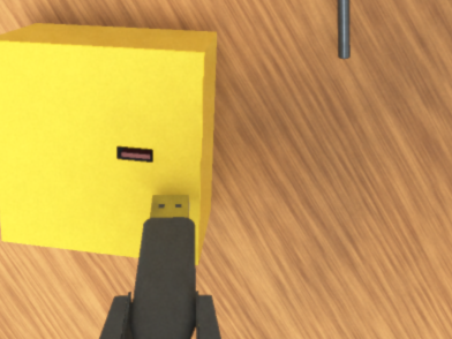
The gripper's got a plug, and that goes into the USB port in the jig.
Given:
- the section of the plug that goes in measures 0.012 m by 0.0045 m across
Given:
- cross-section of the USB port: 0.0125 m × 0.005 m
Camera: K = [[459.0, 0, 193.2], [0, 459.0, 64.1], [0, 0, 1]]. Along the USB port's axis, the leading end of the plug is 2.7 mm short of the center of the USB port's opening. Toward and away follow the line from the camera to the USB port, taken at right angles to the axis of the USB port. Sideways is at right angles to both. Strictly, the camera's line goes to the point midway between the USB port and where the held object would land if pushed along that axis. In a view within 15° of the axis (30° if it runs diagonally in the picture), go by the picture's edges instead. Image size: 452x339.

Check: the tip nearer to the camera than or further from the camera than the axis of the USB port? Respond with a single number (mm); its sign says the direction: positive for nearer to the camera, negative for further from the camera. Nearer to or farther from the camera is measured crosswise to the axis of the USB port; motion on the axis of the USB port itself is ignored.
-7.2
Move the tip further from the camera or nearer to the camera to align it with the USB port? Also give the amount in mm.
7.2 mm nearer
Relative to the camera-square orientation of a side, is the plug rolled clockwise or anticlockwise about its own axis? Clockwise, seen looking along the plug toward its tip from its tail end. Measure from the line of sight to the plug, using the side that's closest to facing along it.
Anticlockwise
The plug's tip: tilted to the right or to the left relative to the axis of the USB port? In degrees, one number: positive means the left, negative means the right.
+11.7
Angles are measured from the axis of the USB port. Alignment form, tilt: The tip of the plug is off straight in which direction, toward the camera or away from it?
The tip is off straight by 3.6° toward the camera.
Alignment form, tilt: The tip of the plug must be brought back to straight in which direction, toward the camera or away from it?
The tip must be brought back 3.6° away from the camera.
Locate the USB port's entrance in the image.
(134, 154)
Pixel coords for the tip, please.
(170, 199)
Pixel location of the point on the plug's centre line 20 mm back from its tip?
(168, 245)
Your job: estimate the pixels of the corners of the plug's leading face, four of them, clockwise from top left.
(152, 194), (189, 194), (189, 205), (152, 205)
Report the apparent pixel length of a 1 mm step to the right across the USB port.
3.0
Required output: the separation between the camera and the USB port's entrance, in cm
15.5 cm
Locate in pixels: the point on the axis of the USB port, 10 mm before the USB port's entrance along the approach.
(125, 168)
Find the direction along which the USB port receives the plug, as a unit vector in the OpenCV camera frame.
[0.16, -0.24, 0.96]
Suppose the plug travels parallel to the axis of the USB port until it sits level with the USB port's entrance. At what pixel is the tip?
(172, 195)
